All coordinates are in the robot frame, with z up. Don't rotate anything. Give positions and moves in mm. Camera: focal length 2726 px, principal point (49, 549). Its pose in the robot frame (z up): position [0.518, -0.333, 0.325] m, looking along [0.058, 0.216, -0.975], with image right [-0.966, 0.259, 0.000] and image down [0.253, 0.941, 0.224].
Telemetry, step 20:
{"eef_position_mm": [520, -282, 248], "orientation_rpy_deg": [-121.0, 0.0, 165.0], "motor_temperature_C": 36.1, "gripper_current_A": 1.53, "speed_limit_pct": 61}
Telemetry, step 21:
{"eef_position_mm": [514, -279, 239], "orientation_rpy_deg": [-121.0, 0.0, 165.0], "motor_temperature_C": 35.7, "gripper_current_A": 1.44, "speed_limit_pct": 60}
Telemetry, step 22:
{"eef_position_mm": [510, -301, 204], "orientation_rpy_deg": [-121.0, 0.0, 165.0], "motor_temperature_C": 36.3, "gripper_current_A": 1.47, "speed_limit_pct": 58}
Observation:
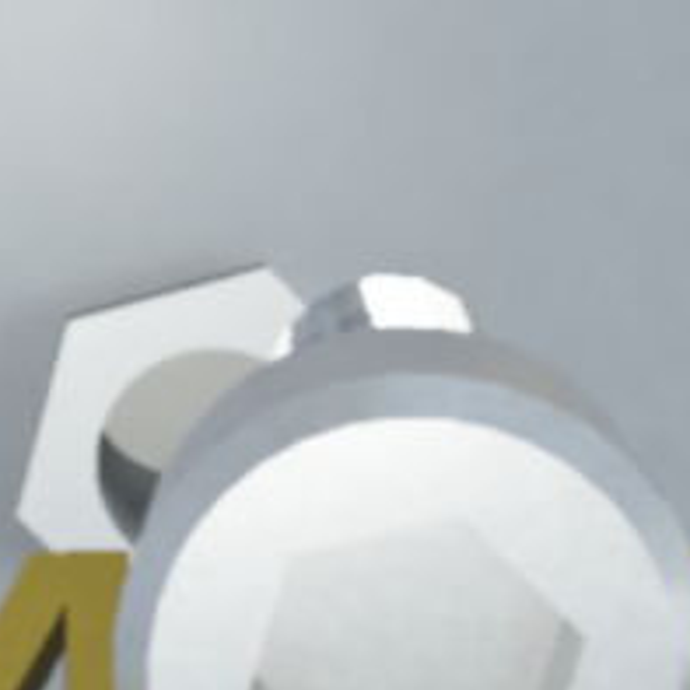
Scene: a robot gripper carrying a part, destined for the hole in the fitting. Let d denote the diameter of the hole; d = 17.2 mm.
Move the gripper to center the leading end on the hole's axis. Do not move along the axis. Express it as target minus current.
[12, 6, 0]

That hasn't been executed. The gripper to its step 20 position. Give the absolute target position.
[520, -282, 248]
